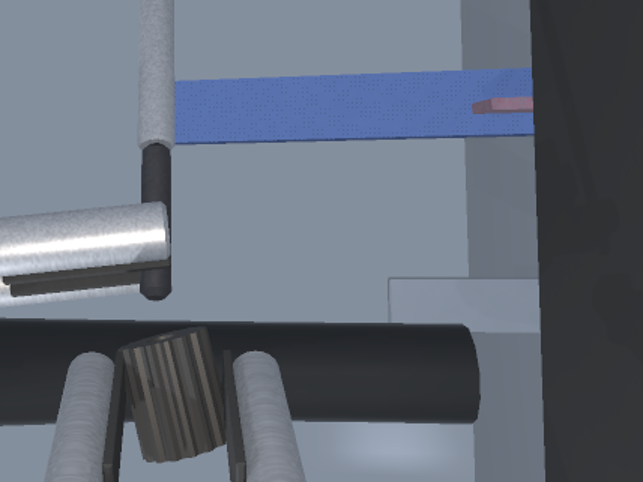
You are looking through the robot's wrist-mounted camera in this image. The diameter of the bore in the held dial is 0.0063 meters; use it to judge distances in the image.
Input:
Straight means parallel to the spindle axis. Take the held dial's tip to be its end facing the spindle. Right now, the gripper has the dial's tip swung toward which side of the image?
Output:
Left

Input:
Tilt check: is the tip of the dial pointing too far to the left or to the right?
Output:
left

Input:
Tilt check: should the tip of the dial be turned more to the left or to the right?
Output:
right

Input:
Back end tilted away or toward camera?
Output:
away

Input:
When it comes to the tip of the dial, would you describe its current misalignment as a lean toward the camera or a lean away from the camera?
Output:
Toward

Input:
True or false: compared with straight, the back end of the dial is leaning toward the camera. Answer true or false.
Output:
false

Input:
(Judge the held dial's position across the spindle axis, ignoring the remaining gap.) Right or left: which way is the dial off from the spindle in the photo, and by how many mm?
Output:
Right, 1.2 mm
